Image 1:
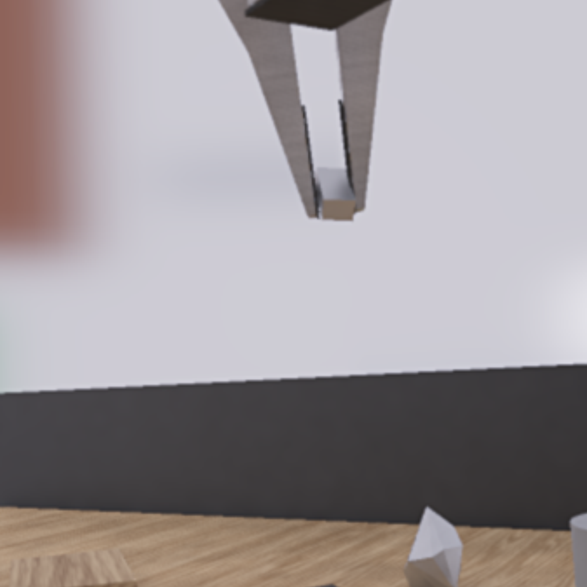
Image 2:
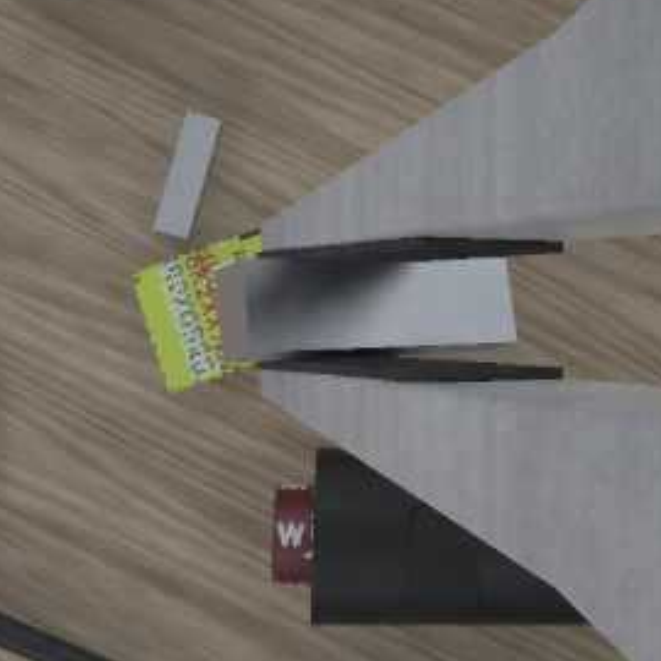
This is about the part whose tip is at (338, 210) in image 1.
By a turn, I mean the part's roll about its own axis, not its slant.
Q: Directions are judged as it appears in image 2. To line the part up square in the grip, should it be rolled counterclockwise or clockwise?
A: clockwise
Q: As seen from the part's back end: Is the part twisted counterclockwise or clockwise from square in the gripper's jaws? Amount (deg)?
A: counterclockwise, 11.5°
